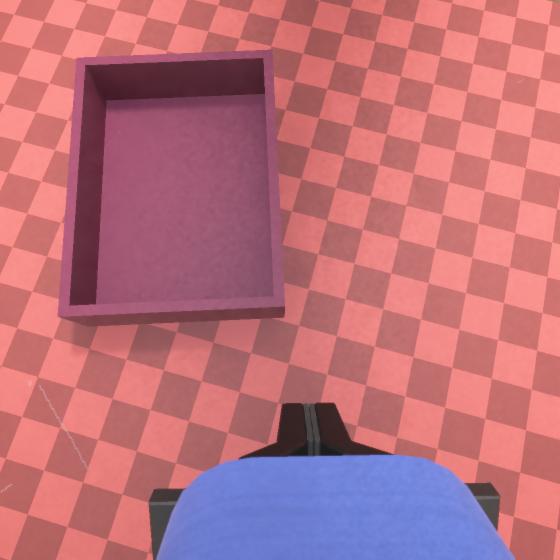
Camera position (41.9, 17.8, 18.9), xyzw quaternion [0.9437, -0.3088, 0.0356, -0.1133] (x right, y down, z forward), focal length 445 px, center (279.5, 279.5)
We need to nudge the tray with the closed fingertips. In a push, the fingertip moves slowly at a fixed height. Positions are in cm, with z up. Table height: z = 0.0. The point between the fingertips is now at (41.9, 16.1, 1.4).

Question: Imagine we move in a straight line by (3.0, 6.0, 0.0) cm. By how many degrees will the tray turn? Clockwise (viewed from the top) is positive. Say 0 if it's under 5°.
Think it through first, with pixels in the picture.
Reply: The push goes from (308, 425) to (277, 255).
In the picture, it goes mostly up.
The center of mass is at (182, 192). Projected to the push's height, it's at (180, 186).
The push's line passes right of the center of mass.
Pushing up, right of the center of mass, turns it counterclockwise.
Answer: -12
